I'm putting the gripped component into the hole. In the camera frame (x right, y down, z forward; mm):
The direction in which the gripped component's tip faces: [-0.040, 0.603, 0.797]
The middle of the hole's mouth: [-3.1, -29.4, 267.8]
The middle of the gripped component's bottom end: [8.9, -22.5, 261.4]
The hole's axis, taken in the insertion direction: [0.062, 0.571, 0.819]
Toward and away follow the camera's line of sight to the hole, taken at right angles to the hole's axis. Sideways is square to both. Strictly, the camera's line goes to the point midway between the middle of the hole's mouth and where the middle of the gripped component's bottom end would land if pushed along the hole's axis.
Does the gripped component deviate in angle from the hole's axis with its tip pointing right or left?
Left
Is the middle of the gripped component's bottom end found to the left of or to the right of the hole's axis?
Right
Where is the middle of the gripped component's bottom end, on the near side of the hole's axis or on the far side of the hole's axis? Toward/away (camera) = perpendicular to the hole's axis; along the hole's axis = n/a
Near side
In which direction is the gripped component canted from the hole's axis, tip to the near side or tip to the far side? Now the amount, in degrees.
1.9° to the near side
